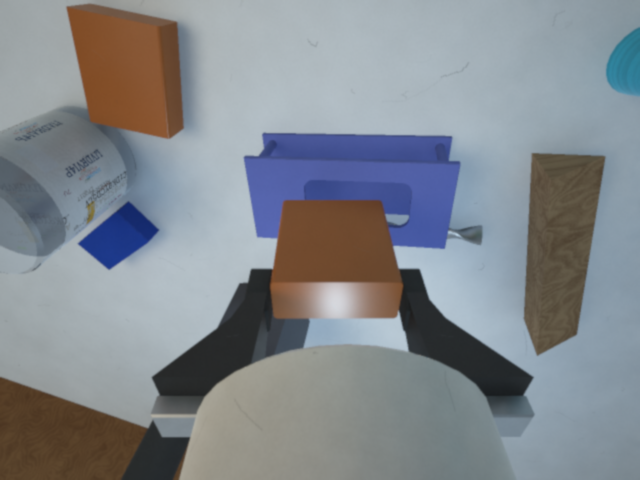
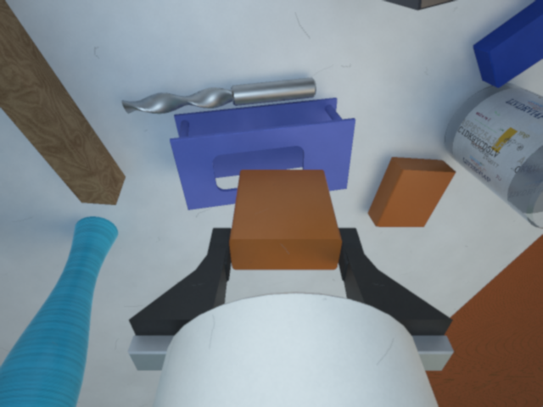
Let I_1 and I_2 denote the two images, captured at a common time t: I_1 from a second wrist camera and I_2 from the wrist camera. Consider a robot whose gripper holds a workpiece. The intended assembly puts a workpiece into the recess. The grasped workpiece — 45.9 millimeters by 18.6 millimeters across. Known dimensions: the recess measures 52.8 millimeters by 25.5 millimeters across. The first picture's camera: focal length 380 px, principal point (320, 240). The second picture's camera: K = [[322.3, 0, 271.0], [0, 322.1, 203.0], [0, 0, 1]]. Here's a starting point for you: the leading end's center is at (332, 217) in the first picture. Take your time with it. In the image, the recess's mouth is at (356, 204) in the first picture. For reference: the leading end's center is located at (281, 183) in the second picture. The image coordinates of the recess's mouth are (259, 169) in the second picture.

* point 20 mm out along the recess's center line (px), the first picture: (352, 226)
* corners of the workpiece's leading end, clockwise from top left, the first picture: (282, 200), (382, 200), (379, 233), (284, 233)
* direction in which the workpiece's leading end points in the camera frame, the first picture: [0.00, -0.60, 0.80]
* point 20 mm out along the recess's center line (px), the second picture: (264, 189)
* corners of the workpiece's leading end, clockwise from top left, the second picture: (239, 169), (324, 169), (321, 197), (241, 197)
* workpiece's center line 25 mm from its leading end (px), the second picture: (283, 211)
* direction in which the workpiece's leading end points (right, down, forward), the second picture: [0.00, -0.60, 0.80]
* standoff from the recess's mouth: 15.2 mm
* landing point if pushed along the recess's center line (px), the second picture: (277, 169)
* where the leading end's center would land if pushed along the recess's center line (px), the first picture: (336, 201)
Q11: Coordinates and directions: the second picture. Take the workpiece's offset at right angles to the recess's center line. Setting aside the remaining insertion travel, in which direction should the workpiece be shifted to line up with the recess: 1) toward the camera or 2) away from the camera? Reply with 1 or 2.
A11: 1
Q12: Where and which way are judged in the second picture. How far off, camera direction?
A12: 3.3 mm too far from the camera.
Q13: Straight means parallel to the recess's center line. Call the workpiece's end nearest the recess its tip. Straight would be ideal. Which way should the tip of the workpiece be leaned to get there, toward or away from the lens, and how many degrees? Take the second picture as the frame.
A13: Toward the lens, 3°
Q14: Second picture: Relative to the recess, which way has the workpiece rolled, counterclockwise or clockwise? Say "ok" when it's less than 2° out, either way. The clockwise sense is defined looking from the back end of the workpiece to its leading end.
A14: clockwise
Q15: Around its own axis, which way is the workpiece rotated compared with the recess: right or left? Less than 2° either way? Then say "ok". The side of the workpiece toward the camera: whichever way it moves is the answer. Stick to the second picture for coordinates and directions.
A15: right
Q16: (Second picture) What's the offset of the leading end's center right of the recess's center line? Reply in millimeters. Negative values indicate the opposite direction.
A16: 9.7
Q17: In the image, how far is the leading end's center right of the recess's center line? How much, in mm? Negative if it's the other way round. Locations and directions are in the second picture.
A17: 9.7
